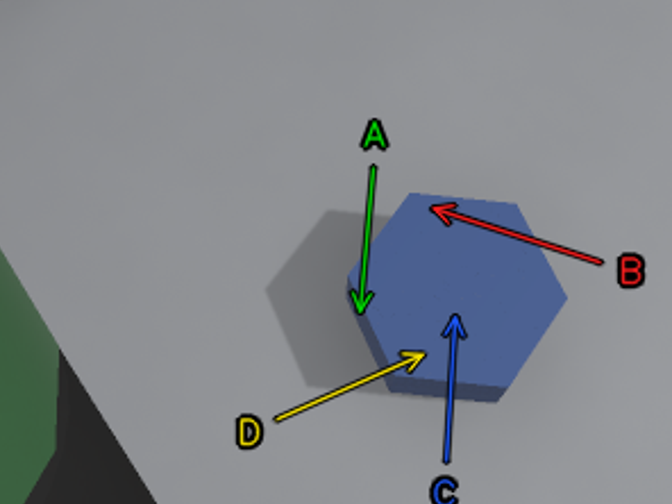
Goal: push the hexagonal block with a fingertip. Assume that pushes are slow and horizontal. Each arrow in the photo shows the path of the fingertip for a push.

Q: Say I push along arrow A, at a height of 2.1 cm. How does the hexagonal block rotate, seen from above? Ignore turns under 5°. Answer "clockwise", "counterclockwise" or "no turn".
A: counterclockwise
